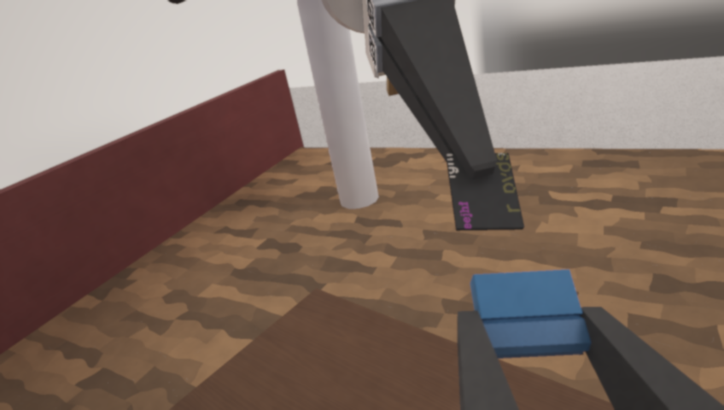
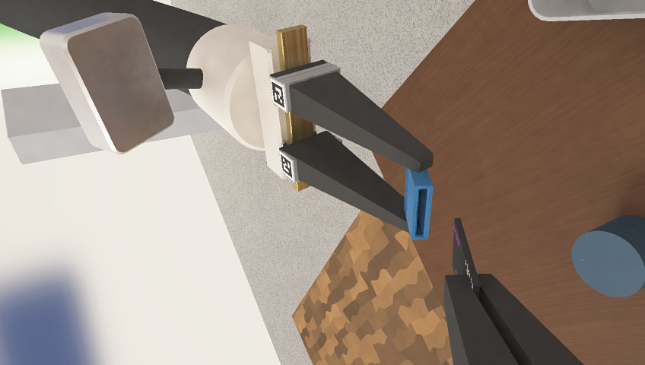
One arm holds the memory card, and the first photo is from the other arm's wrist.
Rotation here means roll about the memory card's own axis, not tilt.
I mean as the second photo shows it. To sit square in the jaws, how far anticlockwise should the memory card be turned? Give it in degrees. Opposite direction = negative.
-4

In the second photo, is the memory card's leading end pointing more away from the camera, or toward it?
Away
